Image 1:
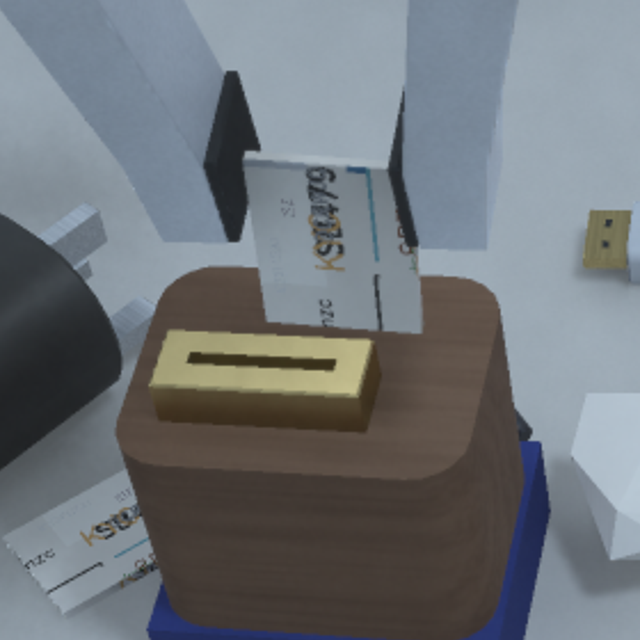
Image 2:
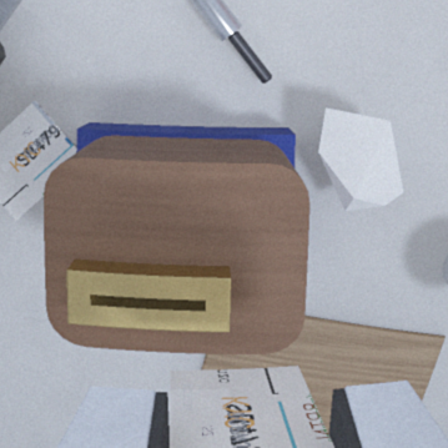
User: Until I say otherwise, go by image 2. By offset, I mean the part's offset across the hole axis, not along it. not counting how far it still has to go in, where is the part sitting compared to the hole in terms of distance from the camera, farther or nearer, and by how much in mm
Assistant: farther, 6 mm
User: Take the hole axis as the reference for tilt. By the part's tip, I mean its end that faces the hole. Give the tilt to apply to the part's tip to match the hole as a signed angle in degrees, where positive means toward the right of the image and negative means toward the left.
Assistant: +3°
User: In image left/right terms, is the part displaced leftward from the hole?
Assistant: No
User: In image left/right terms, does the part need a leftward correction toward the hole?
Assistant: Yes
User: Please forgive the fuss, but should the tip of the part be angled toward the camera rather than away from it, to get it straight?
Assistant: Yes
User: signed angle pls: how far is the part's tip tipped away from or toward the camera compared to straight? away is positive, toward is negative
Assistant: +2°
